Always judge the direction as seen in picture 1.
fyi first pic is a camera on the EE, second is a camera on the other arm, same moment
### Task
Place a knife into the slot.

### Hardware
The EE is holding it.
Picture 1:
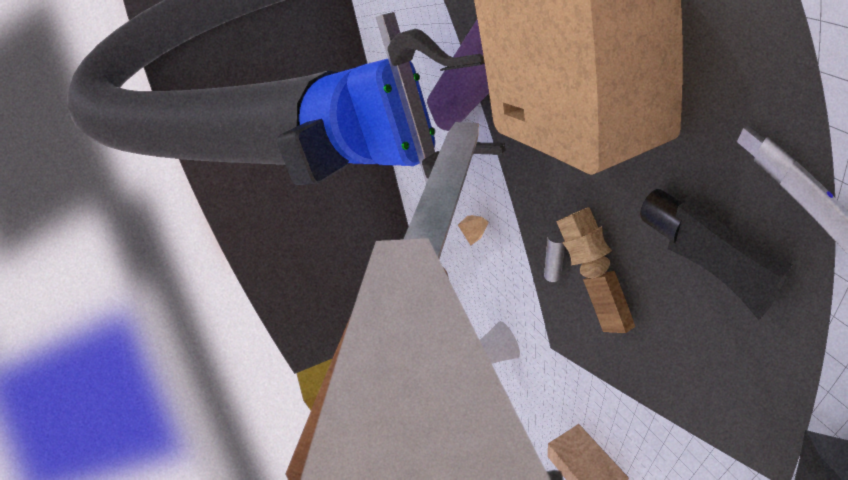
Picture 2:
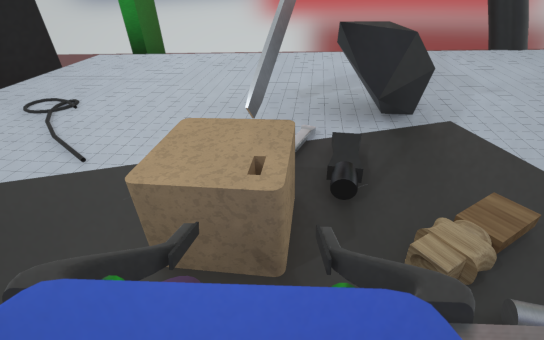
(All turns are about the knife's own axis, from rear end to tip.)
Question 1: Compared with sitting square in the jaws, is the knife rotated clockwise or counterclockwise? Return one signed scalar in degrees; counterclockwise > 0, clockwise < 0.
+5.1
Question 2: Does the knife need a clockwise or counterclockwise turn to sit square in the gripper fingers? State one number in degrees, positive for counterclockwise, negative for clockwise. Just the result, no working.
-5.1
